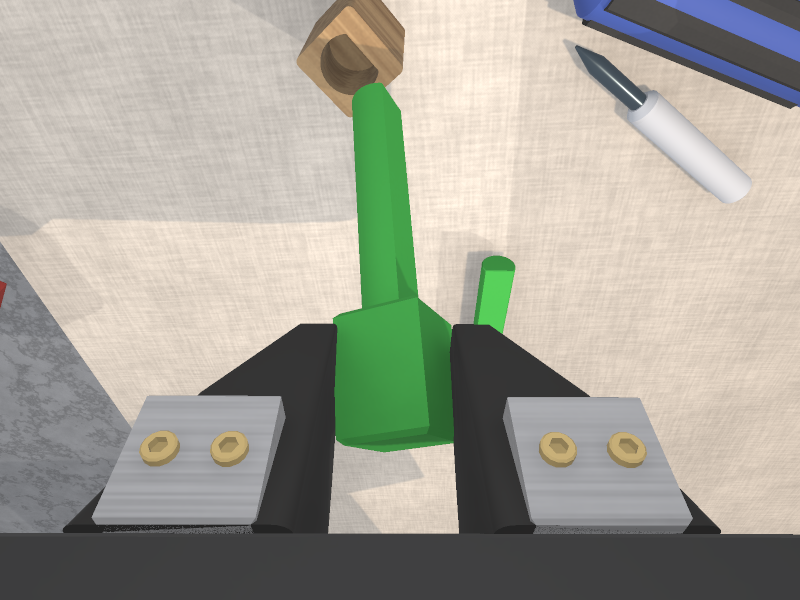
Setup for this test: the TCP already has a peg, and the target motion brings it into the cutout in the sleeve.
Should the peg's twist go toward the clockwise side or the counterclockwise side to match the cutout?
counterclockwise
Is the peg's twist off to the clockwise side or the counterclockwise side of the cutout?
clockwise
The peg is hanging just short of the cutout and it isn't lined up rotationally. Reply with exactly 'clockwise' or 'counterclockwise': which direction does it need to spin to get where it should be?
counterclockwise
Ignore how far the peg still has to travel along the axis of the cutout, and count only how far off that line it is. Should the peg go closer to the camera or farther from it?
Closer
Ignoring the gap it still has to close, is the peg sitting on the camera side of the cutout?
No
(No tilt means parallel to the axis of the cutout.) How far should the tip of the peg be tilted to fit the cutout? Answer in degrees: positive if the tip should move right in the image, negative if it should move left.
+12°
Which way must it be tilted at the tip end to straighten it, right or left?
right
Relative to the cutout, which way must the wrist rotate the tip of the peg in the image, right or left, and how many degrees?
Right, 12 degrees
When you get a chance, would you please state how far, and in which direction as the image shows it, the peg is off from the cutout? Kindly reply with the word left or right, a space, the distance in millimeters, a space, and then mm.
right 8 mm
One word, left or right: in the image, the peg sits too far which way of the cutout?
right
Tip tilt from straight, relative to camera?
23° toward the camera.
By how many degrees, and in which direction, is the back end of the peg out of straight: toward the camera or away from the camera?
23°, away from the camera
